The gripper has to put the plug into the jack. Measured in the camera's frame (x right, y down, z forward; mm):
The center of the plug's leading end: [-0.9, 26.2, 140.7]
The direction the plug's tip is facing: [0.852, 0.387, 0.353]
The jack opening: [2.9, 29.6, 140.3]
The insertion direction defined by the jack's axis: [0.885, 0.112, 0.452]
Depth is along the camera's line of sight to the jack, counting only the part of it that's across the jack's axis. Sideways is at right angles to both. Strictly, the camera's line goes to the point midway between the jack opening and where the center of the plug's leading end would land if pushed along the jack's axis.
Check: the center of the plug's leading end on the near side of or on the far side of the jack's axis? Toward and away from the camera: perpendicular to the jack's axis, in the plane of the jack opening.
far side
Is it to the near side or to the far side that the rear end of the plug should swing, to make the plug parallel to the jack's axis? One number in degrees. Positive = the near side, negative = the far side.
2
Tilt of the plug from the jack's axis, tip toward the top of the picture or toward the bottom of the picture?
down
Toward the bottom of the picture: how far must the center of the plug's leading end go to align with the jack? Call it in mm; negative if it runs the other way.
3.3
